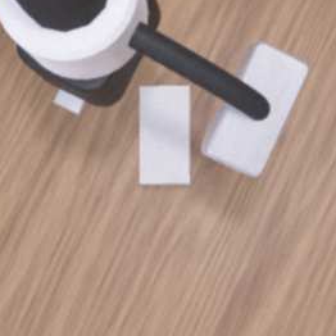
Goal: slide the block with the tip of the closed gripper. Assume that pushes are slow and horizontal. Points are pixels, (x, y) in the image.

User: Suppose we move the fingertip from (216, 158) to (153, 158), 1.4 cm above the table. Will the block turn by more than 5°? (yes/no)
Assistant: yes
